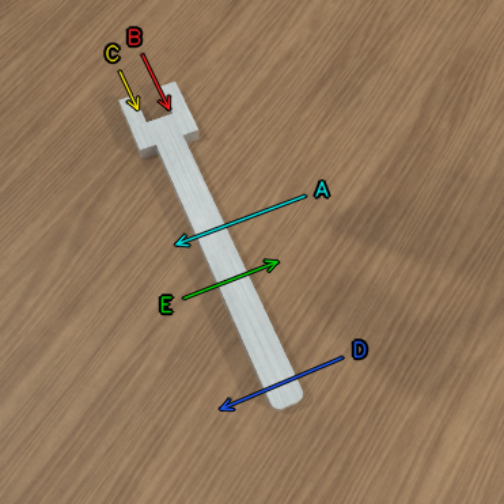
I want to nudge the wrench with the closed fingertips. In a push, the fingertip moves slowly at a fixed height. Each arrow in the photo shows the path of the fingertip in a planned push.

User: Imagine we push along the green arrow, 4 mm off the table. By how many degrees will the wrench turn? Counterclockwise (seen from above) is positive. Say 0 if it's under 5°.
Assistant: 22

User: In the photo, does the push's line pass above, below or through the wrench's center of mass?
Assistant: Below it

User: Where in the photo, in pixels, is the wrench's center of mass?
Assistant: [203, 218]

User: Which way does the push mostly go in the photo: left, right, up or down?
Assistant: right

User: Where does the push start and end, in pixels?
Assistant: From [183, 298] to [277, 261]
